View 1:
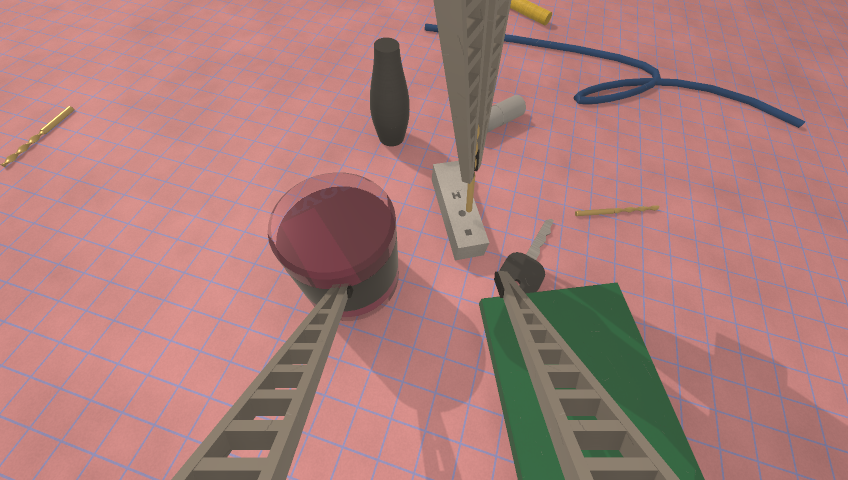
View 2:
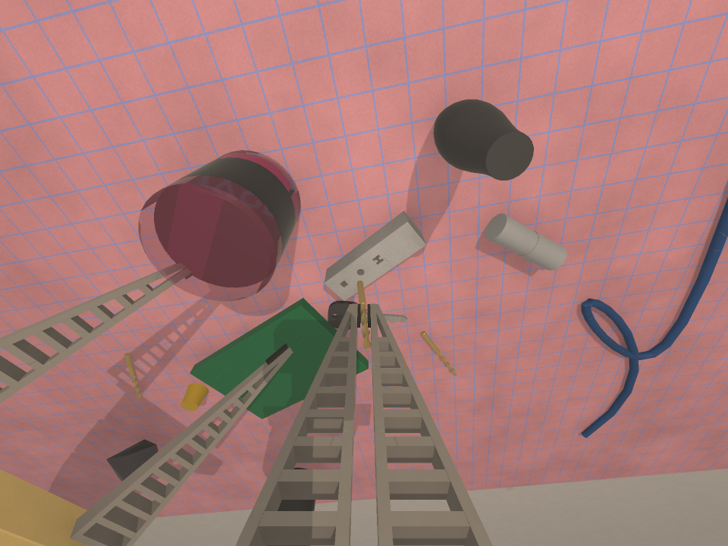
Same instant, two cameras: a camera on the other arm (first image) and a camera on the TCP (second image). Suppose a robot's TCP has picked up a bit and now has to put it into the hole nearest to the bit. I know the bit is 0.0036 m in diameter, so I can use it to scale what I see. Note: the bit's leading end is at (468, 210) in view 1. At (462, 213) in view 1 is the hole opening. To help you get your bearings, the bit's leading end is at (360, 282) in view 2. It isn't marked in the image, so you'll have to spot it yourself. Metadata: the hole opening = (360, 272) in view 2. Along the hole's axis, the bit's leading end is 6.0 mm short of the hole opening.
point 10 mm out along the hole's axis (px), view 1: (464, 203)
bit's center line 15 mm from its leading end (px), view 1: (470, 192)
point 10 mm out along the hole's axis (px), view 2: (360, 281)
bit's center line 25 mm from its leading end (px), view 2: (362, 305)
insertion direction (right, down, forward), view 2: [-0.01, -0.55, 0.84]
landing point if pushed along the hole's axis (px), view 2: (360, 277)
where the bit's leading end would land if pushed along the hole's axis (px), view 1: (467, 216)
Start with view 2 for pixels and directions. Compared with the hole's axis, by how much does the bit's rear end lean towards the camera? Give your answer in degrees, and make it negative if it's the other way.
8
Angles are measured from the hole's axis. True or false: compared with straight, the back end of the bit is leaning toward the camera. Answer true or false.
true
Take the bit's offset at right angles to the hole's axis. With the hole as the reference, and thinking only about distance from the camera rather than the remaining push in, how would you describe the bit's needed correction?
Closer to the camera
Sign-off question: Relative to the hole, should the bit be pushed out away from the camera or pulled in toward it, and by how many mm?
In toward the camera, 3.5 mm
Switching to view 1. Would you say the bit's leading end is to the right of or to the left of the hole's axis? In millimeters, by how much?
3.3 mm right
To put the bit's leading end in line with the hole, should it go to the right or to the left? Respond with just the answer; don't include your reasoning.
left
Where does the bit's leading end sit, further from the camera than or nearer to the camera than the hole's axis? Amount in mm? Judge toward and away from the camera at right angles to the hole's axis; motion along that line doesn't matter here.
1.1 mm nearer
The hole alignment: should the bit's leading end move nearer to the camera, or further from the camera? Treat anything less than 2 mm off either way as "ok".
ok
